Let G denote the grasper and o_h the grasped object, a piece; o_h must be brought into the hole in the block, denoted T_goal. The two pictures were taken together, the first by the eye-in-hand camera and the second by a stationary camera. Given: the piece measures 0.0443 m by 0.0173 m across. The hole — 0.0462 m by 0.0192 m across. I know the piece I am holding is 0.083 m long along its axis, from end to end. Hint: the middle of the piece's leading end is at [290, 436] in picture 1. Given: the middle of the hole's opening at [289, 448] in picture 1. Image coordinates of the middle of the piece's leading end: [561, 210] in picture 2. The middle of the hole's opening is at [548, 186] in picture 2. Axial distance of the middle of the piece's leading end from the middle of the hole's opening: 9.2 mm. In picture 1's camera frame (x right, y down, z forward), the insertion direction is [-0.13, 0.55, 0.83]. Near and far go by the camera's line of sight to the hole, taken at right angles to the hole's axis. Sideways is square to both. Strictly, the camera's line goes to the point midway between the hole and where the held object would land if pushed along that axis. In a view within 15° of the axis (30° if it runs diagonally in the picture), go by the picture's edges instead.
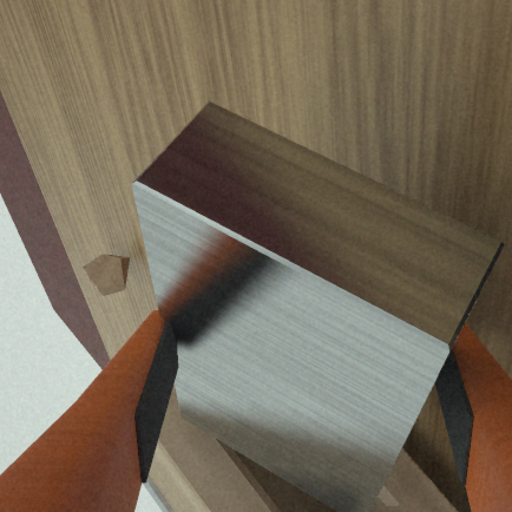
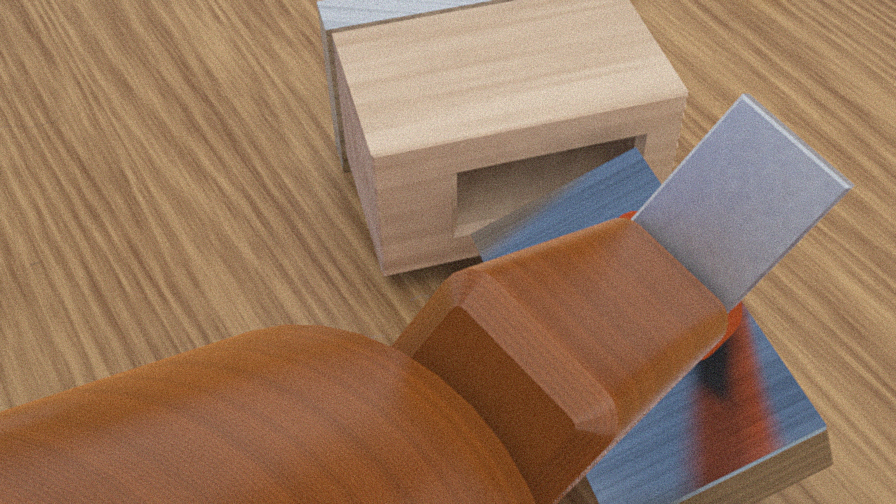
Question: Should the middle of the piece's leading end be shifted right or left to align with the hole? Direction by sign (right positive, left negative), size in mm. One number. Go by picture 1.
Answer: +1

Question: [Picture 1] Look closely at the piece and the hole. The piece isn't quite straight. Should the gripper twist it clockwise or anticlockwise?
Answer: clockwise

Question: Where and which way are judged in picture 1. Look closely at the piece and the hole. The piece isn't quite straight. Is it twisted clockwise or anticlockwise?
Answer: anticlockwise

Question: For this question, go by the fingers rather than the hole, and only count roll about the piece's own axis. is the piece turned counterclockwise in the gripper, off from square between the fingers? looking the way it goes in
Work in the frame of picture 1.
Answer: no

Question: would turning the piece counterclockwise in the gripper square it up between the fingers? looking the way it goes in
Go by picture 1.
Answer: yes

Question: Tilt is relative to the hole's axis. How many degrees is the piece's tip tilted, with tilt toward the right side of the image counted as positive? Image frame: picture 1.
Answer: 4°

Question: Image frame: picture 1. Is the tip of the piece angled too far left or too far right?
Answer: Too far right

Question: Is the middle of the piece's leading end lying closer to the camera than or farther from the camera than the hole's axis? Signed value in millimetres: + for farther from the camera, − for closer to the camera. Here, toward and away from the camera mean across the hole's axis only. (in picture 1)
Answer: 0

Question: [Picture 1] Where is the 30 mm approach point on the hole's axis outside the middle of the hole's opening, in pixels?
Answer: [304, 401]

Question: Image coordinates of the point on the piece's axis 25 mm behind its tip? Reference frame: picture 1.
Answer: [295, 391]

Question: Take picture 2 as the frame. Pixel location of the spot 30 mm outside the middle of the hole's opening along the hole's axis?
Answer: [589, 275]

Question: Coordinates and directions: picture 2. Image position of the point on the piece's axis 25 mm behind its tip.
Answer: [603, 283]

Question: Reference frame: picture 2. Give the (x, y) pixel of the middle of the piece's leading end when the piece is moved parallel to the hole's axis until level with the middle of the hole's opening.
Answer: [549, 184]

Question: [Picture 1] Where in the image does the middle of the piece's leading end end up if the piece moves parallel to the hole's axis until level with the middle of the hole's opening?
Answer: [286, 449]
